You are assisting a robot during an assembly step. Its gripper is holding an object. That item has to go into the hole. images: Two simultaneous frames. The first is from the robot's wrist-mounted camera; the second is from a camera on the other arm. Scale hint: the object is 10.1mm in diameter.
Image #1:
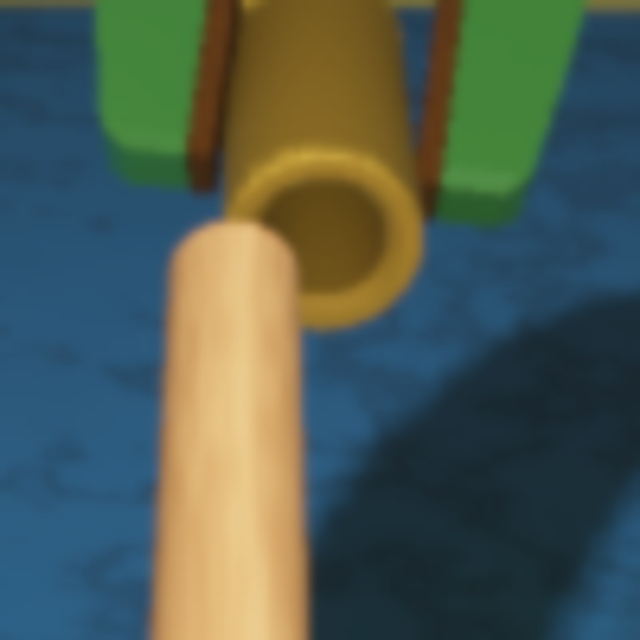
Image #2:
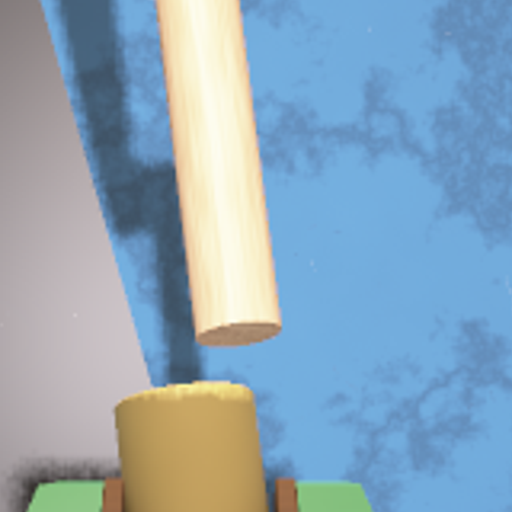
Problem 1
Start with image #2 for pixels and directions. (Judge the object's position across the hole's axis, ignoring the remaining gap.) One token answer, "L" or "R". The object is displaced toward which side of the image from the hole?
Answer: R
